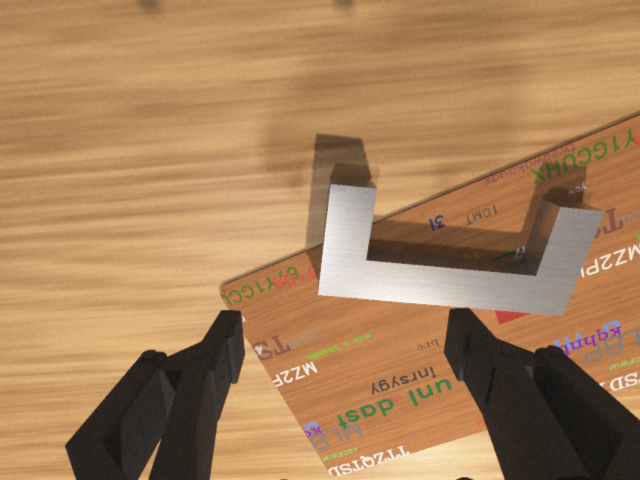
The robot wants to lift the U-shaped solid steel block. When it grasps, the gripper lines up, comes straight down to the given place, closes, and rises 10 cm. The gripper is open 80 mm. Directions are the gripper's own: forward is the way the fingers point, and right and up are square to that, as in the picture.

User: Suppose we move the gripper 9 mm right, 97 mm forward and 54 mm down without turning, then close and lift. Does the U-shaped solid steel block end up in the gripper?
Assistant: No.

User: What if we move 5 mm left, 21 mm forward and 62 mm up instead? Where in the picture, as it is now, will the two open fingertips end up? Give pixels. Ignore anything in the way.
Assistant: [227, 164] and [434, 162]

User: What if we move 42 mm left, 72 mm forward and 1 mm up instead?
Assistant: [193, 256] and [332, 255]
